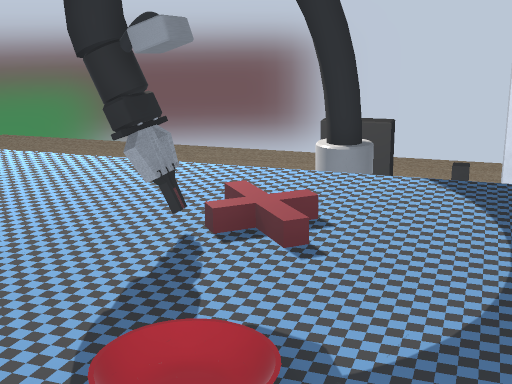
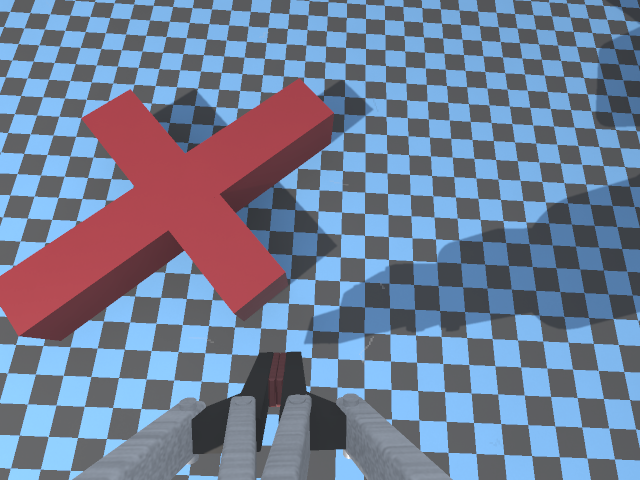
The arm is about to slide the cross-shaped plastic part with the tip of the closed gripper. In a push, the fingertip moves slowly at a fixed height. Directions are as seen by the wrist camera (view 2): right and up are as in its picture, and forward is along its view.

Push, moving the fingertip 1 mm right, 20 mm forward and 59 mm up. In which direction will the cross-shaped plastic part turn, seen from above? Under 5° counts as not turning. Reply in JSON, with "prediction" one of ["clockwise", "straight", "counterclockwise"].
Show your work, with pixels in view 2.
The push goes from [280, 364] to [287, 215].
In view 2, it goes mostly up.
The center of mass is at [186, 202]. Projected to the push's height, it's at [180, 195].
The push's line passes right of the center of mass.
Pushing up, right of the center of mass, turns it counterclockwise.
Answer: {"prediction": "counterclockwise"}

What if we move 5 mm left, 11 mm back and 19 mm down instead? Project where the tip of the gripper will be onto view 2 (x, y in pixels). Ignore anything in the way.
[263, 426]
